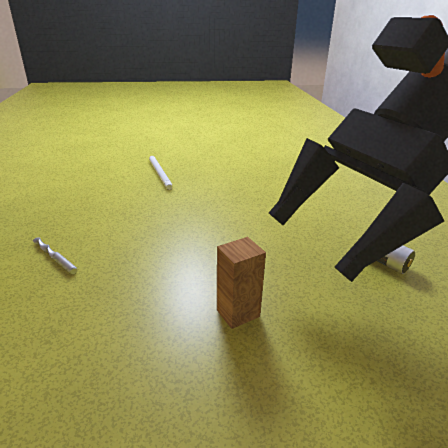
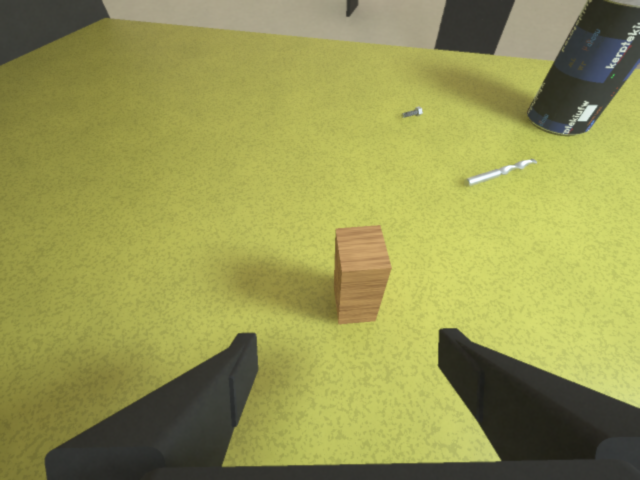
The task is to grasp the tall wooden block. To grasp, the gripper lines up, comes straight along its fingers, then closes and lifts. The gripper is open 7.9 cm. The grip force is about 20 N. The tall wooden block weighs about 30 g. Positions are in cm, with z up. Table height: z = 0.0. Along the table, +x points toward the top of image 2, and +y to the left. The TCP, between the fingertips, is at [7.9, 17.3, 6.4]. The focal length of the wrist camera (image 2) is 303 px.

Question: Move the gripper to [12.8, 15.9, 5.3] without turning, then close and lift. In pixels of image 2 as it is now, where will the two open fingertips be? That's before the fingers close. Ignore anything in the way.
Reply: [297, 271] and [437, 267]

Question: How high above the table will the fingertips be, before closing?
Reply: 5.3 cm

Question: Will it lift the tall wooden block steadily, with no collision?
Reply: Yes.
